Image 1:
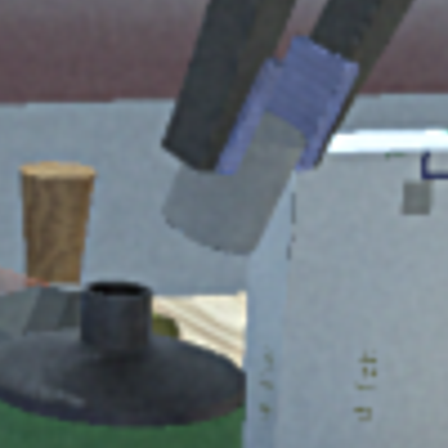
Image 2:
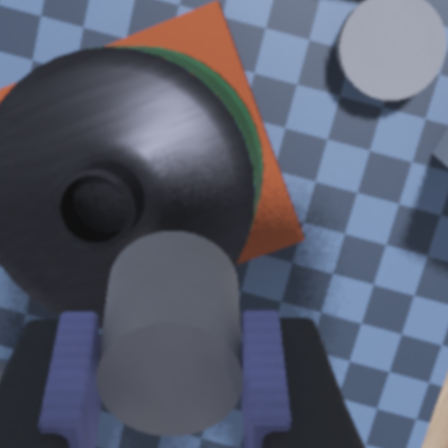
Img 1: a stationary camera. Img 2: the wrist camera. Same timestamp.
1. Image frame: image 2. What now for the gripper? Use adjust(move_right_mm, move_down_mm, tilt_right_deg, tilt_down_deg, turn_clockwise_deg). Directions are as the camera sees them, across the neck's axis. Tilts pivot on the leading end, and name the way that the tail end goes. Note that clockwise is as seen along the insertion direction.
adjust(-14.2, -9.3, -6, -20, 0)

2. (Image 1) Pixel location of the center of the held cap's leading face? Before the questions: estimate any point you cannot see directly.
(208, 229)

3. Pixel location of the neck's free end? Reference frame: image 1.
(117, 288)

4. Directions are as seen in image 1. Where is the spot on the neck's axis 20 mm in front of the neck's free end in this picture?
(123, 183)

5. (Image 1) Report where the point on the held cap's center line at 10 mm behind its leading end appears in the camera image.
(229, 182)

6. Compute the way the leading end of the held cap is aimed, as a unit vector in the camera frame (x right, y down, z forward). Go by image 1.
[-0.33, 0.86, 0.38]

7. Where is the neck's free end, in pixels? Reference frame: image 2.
(93, 209)

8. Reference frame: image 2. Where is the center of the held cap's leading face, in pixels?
(173, 285)

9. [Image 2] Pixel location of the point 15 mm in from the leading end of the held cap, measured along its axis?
(171, 346)

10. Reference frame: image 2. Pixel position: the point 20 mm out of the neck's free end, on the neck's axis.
(62, 234)

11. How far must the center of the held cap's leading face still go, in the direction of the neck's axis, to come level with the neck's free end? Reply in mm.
11.1 mm

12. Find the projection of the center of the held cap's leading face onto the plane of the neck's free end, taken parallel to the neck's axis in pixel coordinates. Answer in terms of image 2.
(182, 268)

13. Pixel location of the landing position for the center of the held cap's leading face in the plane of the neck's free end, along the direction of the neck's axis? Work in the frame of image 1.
(204, 286)
